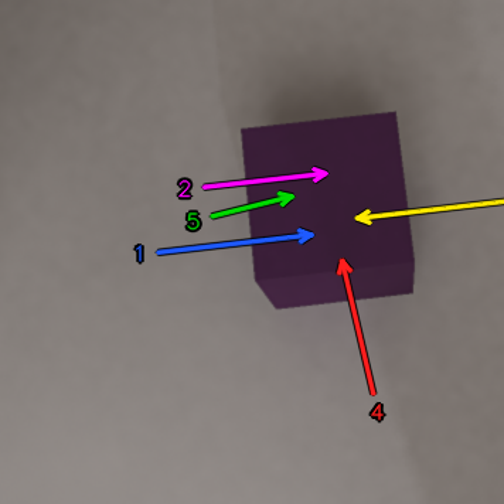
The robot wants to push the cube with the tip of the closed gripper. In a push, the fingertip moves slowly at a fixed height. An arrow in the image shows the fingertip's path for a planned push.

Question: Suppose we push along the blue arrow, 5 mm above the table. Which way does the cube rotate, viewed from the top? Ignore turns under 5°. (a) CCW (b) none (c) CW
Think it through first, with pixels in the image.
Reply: The push goes from (158, 252) to (311, 234).
In the image, it goes mostly right.
The center of mass is at (332, 216). Projected to the push's height, it's at (336, 232).
The push's line passes through the center of mass.
Pushing right, through the center of mass, slides it with almost no turn.
Answer: b
